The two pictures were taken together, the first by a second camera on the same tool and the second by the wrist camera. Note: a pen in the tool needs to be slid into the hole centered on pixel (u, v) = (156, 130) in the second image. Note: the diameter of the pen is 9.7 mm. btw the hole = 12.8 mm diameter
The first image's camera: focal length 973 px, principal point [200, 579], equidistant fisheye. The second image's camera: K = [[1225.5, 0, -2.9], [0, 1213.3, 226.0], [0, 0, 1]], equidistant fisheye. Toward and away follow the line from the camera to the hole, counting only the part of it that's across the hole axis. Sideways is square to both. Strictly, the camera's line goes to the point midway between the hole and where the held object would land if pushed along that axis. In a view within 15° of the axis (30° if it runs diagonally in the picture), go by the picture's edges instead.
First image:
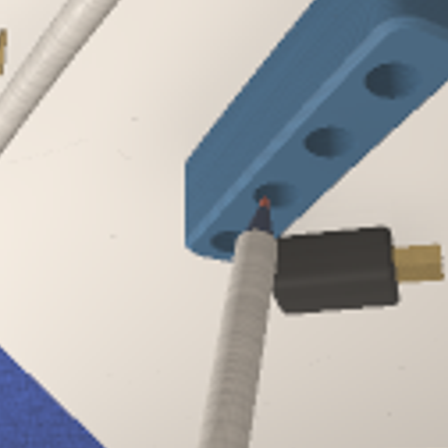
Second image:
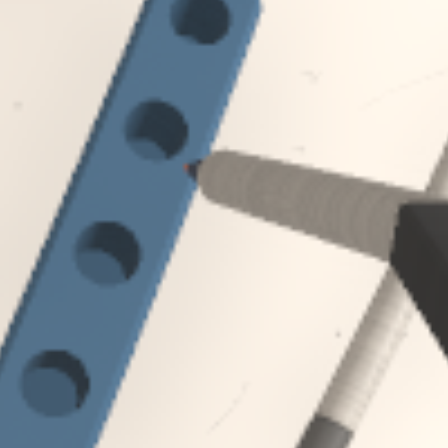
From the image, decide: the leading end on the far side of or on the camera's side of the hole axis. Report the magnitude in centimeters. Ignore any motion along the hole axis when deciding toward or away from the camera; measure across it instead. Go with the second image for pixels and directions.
0.66 cm to the camera's side
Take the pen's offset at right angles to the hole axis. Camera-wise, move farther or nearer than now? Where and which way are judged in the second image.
Farther
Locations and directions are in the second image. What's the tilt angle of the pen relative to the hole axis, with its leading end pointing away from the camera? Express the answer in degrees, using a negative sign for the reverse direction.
16.2
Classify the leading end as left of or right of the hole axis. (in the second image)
right
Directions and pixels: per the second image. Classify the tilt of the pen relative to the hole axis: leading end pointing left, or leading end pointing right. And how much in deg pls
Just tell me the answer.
18.0° left
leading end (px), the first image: [265, 198]
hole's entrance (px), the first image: [278, 195]
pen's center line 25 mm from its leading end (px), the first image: [254, 259]
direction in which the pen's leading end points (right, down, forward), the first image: [0.14, -0.83, 0.53]
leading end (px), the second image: [186, 167]
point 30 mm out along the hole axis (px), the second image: [182, 72]
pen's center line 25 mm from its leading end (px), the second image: [234, 180]
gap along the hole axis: 0.71 cm
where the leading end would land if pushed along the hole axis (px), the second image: [179, 178]
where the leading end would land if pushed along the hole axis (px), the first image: [264, 174]
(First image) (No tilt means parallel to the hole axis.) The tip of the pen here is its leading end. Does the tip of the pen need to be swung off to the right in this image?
No.
